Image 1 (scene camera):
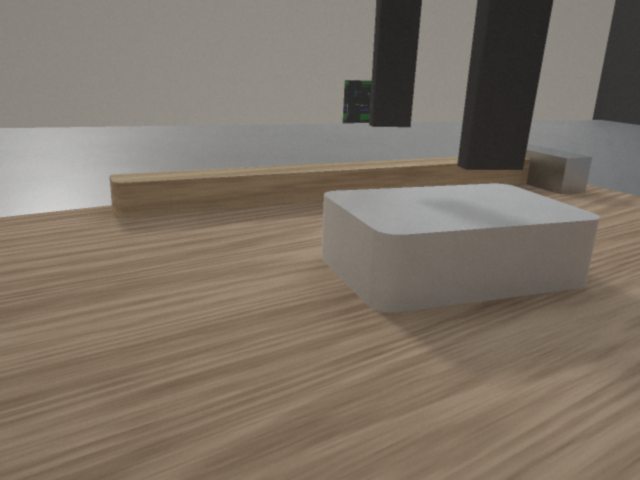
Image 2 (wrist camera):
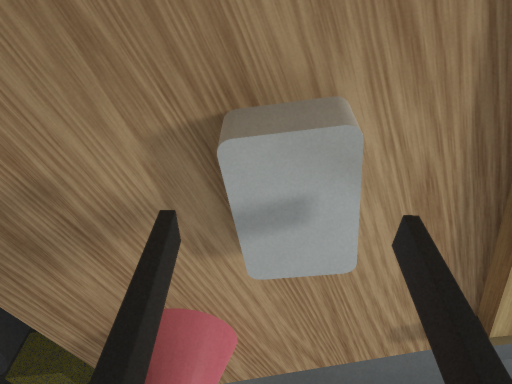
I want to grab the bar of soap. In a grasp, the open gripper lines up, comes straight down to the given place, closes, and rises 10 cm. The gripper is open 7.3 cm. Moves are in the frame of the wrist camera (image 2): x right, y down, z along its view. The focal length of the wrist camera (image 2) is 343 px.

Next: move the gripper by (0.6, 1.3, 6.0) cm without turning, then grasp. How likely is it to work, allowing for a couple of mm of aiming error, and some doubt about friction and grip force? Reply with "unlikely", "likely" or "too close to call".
likely
